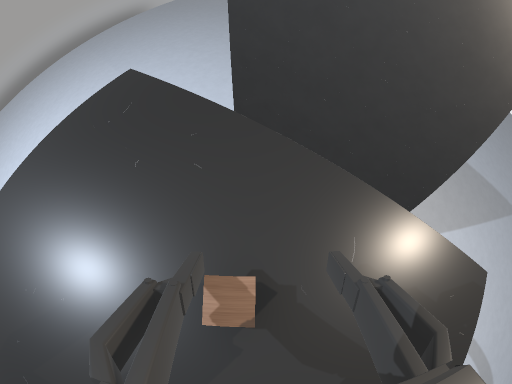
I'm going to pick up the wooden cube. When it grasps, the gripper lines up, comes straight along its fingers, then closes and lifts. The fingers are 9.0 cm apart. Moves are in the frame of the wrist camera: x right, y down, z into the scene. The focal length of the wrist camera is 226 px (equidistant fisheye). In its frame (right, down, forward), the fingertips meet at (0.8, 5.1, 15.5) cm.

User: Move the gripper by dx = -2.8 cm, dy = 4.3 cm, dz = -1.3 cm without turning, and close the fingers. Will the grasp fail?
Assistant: No.

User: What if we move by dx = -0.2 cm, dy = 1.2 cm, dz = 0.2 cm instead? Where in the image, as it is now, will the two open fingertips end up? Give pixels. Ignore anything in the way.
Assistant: (203, 276) and (323, 275)

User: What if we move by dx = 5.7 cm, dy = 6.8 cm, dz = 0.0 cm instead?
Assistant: (279, 339) and (379, 325)
